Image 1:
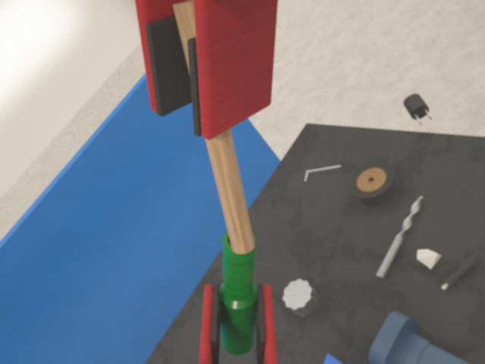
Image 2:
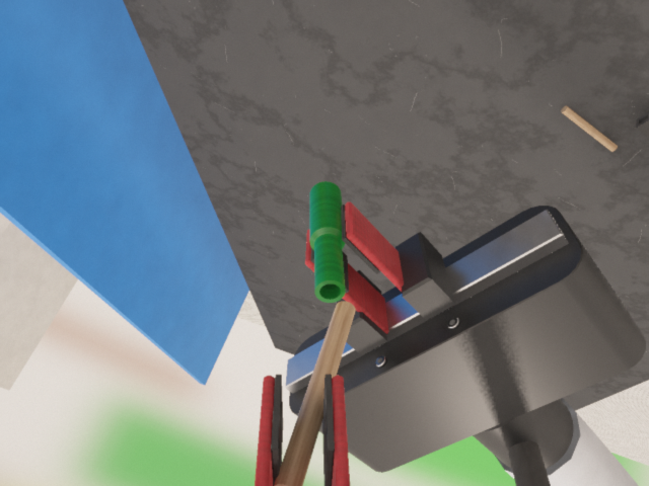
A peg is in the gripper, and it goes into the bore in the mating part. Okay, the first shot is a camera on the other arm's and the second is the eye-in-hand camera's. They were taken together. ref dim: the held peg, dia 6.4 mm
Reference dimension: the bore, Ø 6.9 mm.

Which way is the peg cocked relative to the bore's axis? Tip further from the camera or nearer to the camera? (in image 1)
Nearer
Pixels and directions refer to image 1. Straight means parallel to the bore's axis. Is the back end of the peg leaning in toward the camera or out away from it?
away
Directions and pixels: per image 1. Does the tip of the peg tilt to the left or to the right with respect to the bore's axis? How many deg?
Right, 11°
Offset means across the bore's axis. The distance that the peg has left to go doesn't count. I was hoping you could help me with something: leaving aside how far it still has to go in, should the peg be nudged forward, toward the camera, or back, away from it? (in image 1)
back
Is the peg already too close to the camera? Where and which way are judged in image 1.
Yes
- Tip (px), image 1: (243, 246)
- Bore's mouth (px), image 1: (238, 239)
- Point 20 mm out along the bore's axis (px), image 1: (239, 188)
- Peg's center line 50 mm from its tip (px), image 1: (202, 66)
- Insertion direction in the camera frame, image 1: [-0.01, 0.76, 0.65]
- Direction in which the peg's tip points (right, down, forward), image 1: [0.18, 0.86, 0.48]
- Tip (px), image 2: (345, 308)
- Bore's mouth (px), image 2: (330, 291)
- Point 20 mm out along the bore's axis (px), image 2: (332, 338)
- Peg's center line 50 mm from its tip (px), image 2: (302, 442)
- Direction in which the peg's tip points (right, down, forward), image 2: [0.26, -0.58, 0.77]
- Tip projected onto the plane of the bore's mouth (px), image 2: (344, 300)
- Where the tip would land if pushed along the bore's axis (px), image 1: (243, 255)
